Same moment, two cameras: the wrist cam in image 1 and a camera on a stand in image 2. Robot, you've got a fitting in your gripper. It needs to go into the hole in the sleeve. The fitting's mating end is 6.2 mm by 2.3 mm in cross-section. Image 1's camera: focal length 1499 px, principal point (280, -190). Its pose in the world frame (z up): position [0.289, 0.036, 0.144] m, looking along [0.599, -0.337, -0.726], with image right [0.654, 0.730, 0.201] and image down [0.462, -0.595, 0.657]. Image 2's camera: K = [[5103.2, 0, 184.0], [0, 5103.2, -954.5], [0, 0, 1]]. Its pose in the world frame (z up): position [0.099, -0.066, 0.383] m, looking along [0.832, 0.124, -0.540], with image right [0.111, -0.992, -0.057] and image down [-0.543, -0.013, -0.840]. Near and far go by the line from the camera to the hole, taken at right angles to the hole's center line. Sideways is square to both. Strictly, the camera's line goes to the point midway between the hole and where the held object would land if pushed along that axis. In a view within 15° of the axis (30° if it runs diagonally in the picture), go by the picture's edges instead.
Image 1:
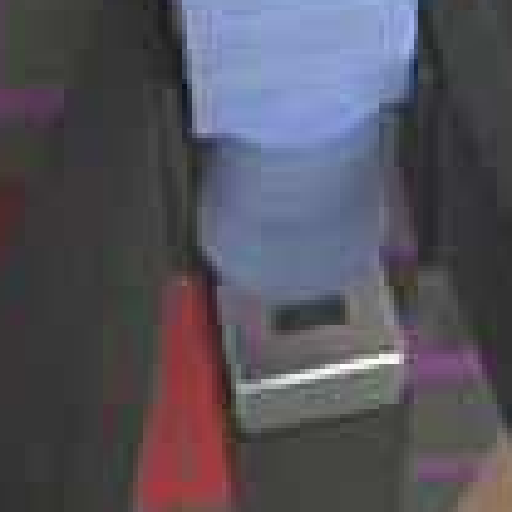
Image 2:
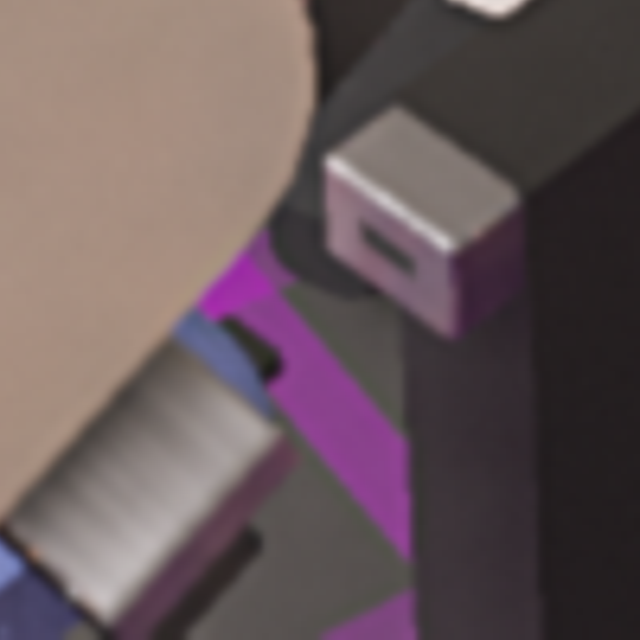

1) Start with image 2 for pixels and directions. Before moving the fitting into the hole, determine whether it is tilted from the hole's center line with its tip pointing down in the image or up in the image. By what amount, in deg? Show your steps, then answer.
Tip at (257, 341)
10 mm back along its center line: (163, 412)
If it were straight, that would be at (163, 412)
The difference has a component of 0.1 px down in the image
At about 13.3 px/mm, that's 0.1 / 13.3 = 0.0 mm
Its tail end leans asin(0.0 / 10) = 0° that way
Answer: 0 degrees

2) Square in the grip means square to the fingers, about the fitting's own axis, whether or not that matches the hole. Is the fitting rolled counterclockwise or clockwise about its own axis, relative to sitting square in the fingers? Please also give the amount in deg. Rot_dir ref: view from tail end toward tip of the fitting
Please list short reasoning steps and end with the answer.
Across its tip, its midline runs from (230, 321) to (284, 362)
Square in the fingers, that would run from (230, 317) to (284, 366)
So it's rolled about 8° counterclockwise
Answer: Counterclockwise, 8 degrees

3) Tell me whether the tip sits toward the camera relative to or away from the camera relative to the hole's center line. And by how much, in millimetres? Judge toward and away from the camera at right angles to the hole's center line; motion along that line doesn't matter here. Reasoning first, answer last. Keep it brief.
Image 2: tip at (257, 341), hole at (388, 250)
Image 1: tip at (293, 253), hole at (308, 315)
Let g be the gap along the axis, d the offset away from image 2's camera, and s the offset downward in image 2
s ≈ -0.4 mm
In image 2 it looks 12.4 mm out along the axis: 0.88 g + 0.47 d = 12.4
In image 1 it looks 4.6 mm out along the axis: 0.48 g + 0.8 d + 0.35 s = 4.6
Solving: g = 16.1 mm, d = -3.7 mm
Answer: Toward, 3.7 mm
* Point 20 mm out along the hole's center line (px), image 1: (307, 183)
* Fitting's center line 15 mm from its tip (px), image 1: (290, 139)
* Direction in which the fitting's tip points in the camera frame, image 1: [0.02, 0.74, 0.67]
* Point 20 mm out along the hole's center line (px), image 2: (206, 386)
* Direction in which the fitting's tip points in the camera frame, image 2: [0.73, -0.40, 0.55]
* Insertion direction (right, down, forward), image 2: [0.73, -0.40, 0.55]
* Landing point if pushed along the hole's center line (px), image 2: (402, 232)
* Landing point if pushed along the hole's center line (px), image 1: (296, 354)

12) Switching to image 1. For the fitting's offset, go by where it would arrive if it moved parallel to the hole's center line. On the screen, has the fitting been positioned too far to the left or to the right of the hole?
It has been positioned too far to the left.
